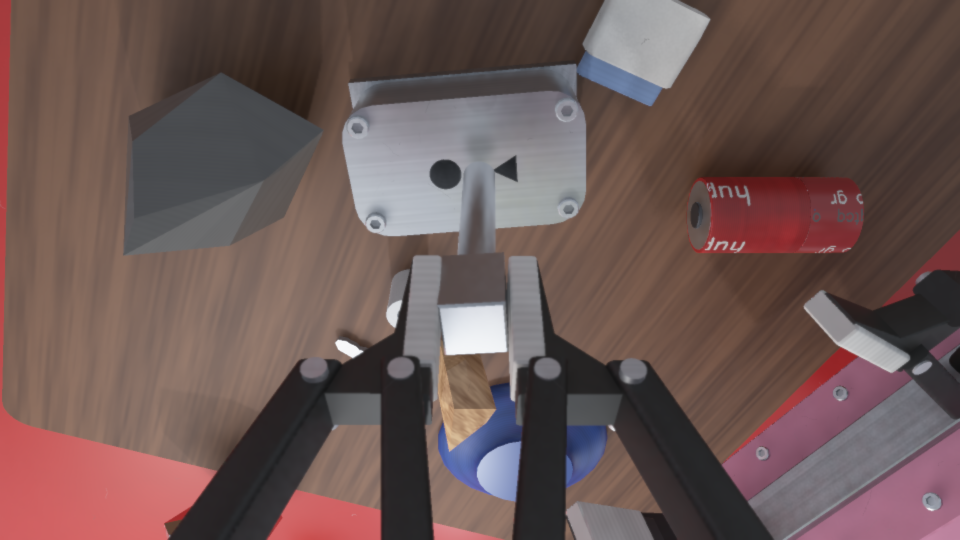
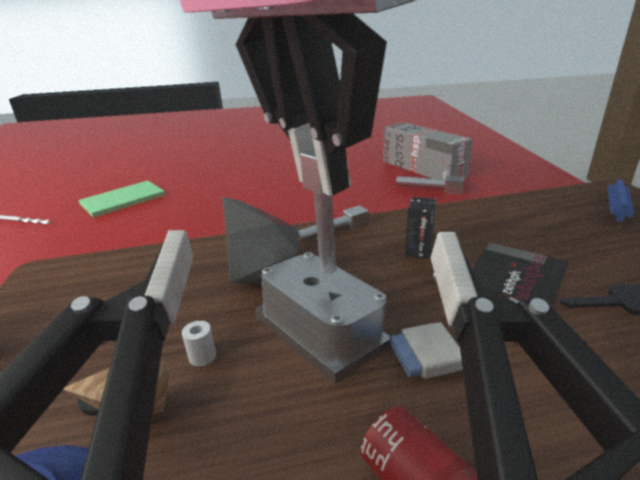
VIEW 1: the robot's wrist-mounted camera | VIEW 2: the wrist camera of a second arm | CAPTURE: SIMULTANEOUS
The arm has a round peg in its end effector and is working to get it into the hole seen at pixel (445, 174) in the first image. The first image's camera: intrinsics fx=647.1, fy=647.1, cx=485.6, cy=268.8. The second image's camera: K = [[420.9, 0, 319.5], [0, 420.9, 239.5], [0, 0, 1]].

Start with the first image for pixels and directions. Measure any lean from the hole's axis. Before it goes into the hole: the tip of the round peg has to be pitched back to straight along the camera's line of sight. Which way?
Away from the lens
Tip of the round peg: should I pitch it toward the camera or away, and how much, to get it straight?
Away, 6°
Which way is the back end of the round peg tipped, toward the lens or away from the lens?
Away from the lens
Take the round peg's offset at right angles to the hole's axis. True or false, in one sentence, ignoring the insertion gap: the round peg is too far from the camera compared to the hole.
False, it is not too far from the camera.
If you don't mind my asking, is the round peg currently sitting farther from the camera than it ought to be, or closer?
closer
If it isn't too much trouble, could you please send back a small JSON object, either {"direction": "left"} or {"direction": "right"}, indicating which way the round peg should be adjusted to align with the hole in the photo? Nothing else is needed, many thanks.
{"direction": "left"}
